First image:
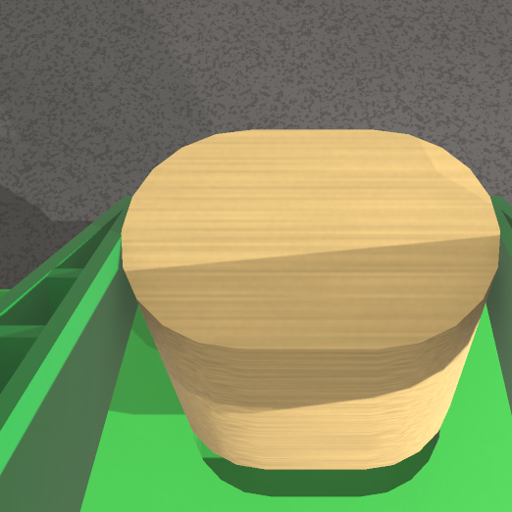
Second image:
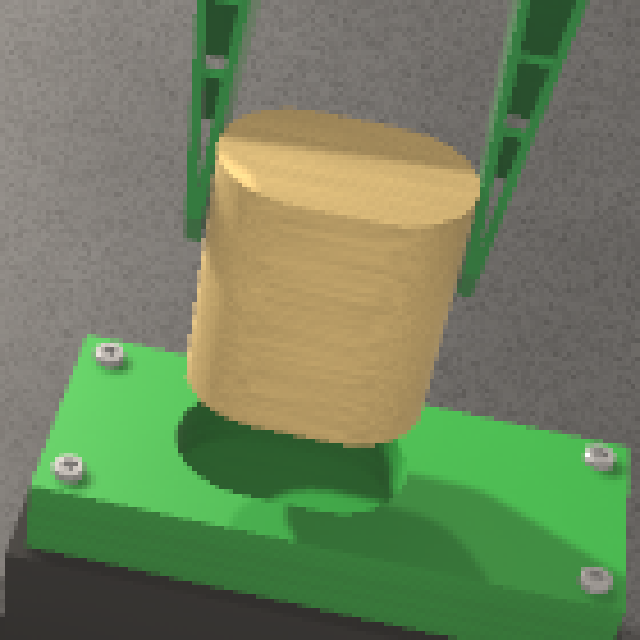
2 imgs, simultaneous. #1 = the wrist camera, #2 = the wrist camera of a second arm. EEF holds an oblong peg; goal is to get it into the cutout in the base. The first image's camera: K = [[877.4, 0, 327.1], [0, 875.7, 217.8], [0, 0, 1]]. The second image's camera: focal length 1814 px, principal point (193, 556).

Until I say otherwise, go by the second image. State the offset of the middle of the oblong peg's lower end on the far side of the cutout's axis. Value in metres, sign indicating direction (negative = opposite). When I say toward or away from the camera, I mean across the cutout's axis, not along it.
0.0001
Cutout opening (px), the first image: (316, 411)
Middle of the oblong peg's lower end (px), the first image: (315, 378)
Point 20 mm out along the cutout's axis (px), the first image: (314, 366)
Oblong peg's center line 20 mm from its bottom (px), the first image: (314, 324)
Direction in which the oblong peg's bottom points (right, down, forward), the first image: [0.00, 0.52, 0.85]
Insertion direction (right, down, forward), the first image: [0.00, 0.52, 0.85]
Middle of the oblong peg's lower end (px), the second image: (304, 383)
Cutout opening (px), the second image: (291, 450)
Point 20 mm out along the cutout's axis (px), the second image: (309, 364)
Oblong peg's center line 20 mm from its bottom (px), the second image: (323, 291)
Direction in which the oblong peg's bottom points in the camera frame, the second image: [-0.11, 0.70, 0.70]
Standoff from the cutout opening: 0.0156 m
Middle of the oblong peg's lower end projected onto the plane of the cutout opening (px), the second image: (291, 450)
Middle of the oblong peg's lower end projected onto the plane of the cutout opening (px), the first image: (317, 411)
